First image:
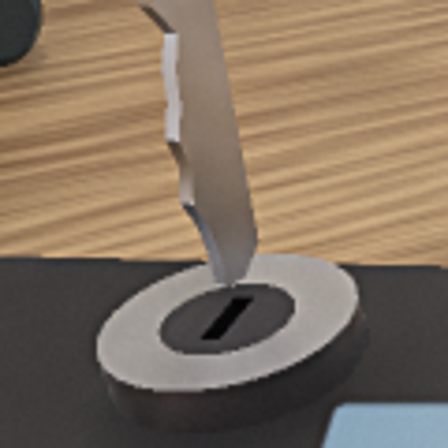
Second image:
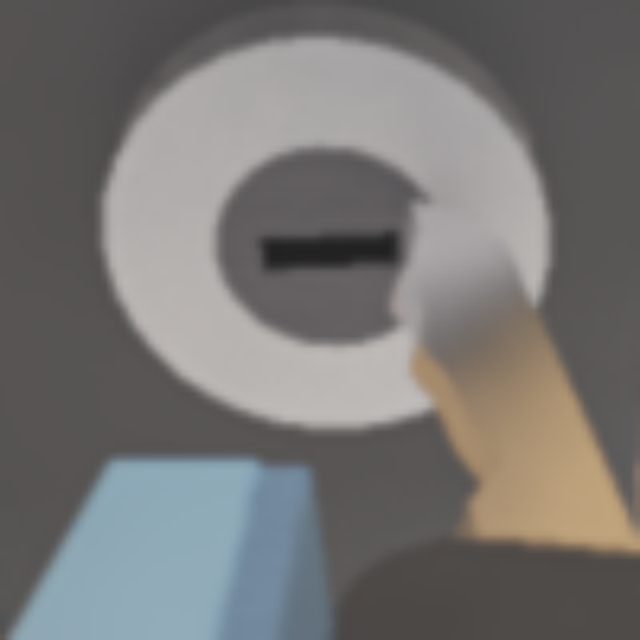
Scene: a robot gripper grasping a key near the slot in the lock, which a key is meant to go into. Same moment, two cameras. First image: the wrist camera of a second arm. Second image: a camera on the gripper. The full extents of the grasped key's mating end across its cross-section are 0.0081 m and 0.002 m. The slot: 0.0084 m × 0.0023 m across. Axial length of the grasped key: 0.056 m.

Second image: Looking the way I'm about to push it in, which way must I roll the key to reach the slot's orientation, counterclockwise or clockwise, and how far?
Counterclockwise, 18°.

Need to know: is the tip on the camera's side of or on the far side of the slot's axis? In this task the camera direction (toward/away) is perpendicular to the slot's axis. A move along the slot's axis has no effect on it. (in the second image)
camera's side

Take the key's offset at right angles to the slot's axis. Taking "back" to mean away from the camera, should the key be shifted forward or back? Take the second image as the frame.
back

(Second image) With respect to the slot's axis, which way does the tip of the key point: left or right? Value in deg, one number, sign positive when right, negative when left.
-8

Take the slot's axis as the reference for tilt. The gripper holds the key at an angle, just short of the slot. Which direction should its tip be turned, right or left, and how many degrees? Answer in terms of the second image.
Right, 8 degrees

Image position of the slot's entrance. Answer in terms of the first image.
[227, 318]

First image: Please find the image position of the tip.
[230, 280]

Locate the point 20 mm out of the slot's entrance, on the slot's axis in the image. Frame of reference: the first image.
[176, 137]

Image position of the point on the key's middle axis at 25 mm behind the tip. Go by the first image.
[183, 40]

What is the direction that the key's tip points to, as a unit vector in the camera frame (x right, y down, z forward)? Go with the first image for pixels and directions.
[0.11, 0.88, 0.46]

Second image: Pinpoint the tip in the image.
[427, 219]

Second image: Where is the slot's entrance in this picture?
[330, 251]

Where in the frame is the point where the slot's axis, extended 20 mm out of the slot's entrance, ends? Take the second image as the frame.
[326, 451]

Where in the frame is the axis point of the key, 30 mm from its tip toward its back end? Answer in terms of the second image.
[544, 535]

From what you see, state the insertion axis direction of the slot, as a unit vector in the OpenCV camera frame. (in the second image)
[-0.10, -0.66, 0.74]

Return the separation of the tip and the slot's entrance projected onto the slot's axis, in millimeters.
1 mm

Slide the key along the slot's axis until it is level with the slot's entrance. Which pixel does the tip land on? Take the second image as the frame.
[427, 212]

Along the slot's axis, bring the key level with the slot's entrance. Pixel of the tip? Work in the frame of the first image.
[232, 287]
